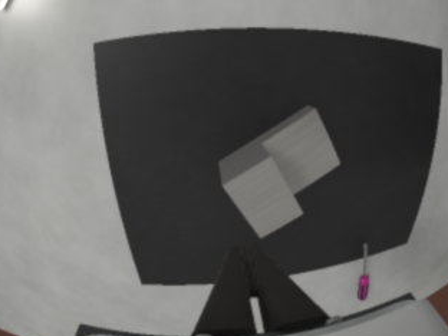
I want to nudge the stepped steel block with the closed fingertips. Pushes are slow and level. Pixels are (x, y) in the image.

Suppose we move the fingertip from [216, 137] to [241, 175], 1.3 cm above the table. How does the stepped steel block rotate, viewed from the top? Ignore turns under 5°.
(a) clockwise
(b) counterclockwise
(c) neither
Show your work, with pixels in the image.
In the image, it goes mostly down.
The center of mass is at [273, 175].
The push's line passes left of the center of mass.
Pushing down, left of the center of mass, turns it counterclockwise.
Answer: b
